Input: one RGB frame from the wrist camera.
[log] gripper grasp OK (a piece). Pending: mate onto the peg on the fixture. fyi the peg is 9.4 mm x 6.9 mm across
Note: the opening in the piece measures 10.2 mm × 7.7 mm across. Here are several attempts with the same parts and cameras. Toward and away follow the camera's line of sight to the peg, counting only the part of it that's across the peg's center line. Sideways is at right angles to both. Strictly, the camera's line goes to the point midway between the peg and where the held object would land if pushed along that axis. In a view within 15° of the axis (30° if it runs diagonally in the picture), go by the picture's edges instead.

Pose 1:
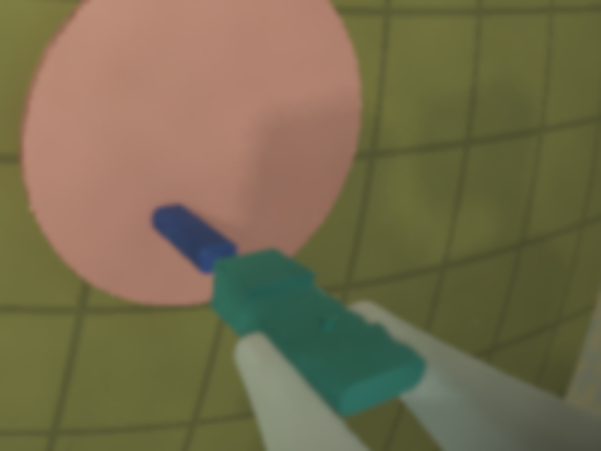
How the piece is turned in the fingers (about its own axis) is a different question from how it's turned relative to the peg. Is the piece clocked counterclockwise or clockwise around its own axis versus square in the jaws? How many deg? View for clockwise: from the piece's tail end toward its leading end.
0.0°
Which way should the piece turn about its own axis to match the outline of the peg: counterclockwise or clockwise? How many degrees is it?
0.0°
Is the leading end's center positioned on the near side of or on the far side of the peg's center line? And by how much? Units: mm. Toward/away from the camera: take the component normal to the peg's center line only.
0.0 mm
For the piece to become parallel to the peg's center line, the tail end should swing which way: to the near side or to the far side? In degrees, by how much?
0.0°
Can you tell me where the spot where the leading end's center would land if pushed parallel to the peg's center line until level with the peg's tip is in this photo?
[220, 259]

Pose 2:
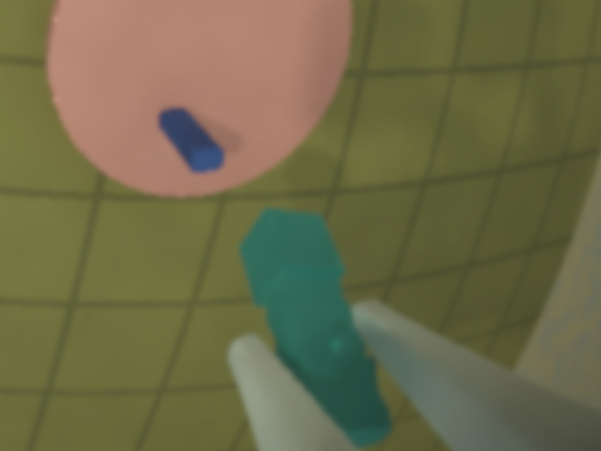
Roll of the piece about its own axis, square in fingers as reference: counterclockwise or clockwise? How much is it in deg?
15.3° clockwise
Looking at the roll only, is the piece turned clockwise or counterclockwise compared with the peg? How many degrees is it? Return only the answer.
17.5° clockwise
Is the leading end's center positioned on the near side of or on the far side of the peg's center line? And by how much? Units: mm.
2.7 mm to the near side
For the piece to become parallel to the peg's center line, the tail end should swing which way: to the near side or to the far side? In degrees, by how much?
7.3° to the near side
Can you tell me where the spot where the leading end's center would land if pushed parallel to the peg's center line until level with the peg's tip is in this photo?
[209, 149]

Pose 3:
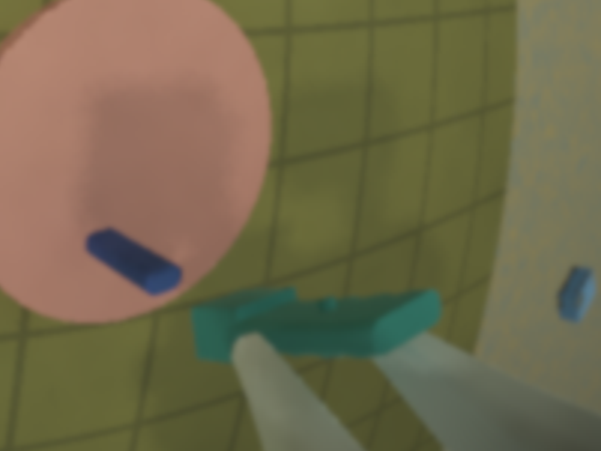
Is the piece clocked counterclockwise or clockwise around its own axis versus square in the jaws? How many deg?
4.3° counterclockwise
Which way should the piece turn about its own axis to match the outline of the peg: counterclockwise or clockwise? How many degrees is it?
3.5° counterclockwise
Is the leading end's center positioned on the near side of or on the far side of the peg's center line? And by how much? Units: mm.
1.2 mm to the near side
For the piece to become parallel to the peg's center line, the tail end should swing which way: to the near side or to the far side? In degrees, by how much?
14.6° to the far side
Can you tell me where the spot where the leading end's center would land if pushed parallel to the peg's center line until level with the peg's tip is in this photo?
[159, 285]

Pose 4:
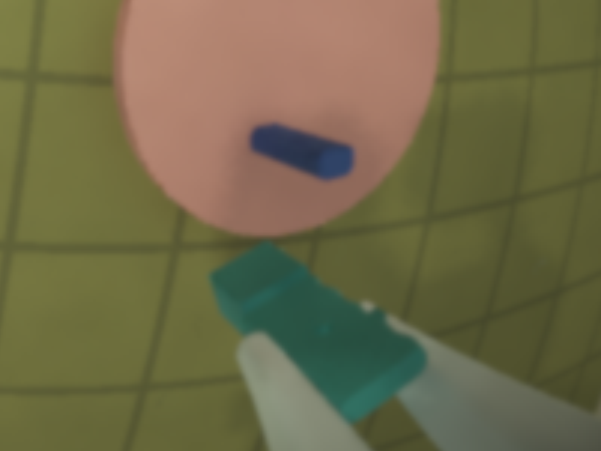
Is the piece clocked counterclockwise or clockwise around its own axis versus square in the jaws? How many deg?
20.7° counterclockwise
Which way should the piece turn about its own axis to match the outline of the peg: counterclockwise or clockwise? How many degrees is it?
20.7° clockwise
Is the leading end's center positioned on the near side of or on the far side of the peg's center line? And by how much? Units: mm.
5.7 mm to the near side
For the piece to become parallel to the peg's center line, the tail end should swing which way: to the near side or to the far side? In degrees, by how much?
0.0°
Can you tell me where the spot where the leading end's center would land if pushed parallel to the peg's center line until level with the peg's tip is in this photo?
[244, 277]

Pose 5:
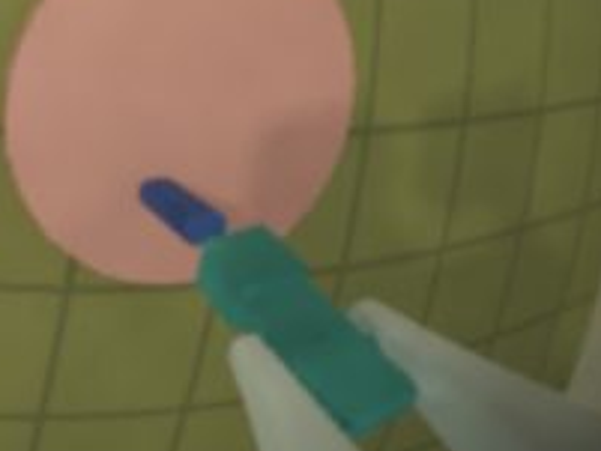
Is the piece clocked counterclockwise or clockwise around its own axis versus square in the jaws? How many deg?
1.0° clockwise
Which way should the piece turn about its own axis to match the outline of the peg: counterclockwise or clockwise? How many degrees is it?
0.0°
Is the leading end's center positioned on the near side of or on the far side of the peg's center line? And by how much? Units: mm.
1.2 mm to the far side
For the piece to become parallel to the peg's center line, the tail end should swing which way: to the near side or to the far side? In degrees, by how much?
16.8° to the near side
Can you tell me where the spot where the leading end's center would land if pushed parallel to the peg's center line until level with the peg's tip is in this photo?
[208, 237]

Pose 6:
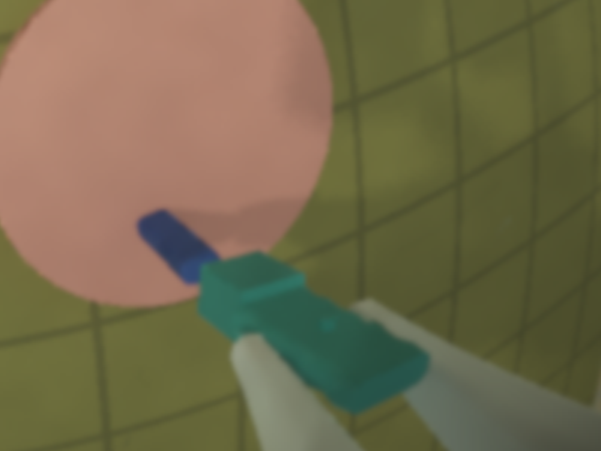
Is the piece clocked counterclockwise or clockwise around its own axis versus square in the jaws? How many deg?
0.0°
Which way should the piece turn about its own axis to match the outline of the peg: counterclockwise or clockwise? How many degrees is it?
15.5° counterclockwise
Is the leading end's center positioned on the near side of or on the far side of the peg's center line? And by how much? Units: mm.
1.8 mm to the near side
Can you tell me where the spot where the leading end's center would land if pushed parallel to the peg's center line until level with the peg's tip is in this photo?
[204, 259]
